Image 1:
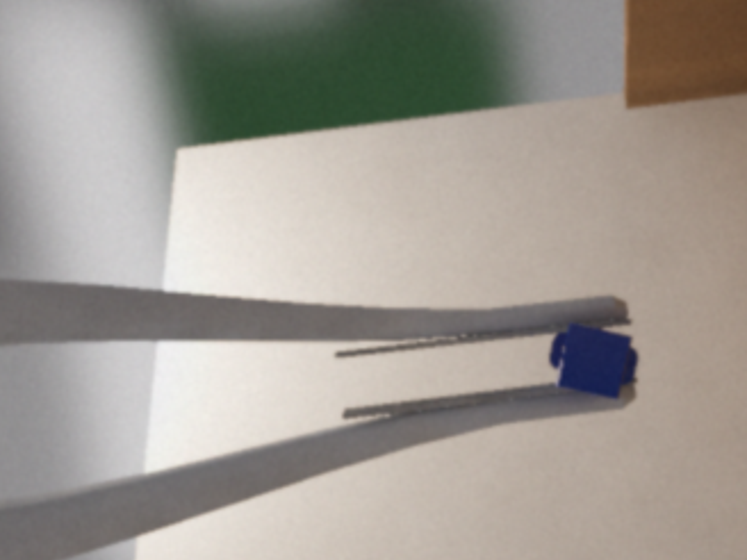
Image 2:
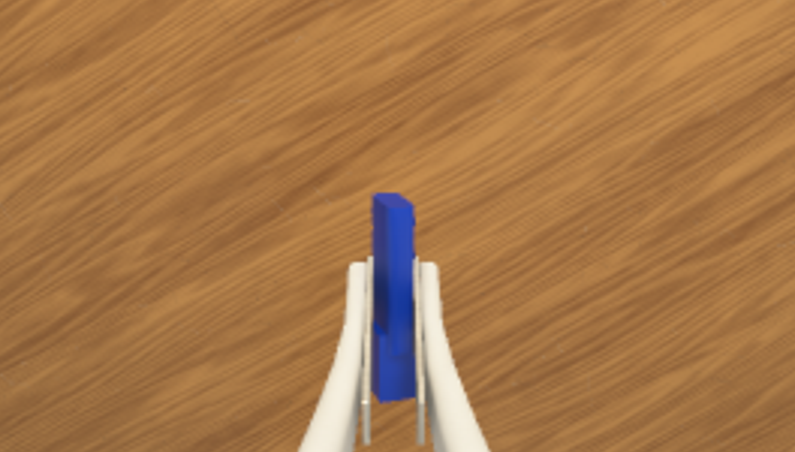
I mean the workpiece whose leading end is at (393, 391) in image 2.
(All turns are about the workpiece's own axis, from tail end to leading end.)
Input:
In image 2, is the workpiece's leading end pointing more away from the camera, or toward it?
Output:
away
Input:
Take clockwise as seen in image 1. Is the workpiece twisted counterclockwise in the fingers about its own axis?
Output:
no
